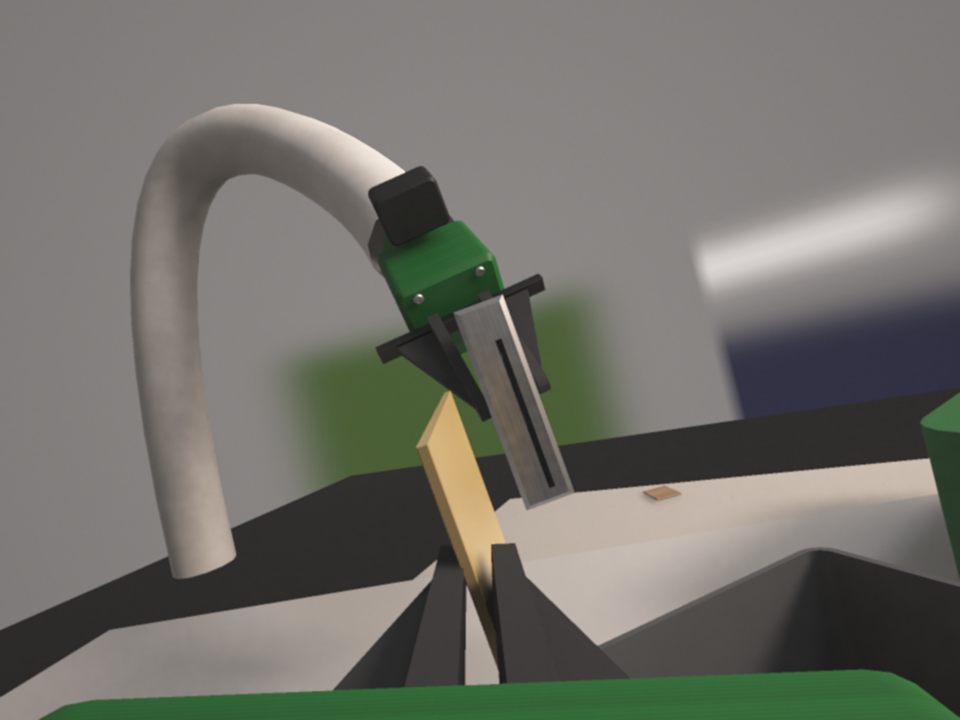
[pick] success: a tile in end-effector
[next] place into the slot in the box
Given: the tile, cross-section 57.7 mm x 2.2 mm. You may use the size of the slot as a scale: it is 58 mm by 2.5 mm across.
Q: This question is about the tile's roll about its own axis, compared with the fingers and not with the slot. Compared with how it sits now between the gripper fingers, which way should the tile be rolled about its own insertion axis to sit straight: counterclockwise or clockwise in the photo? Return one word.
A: clockwise
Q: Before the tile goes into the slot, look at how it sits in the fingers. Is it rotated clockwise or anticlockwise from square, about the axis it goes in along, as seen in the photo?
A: It's rotated anticlockwise from square.
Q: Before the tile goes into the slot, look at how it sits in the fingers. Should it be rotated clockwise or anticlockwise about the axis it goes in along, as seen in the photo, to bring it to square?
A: It should be rotated clockwise.
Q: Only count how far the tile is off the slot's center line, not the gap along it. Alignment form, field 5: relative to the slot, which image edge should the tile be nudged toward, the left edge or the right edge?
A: Right edge
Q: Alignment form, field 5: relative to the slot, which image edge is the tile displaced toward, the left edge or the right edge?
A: Left edge
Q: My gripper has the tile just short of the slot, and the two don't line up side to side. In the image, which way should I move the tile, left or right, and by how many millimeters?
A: Right, 19 mm
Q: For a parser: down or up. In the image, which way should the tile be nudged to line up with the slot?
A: up
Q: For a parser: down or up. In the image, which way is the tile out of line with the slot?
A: down
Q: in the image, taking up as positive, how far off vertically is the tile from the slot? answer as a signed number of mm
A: -19 mm
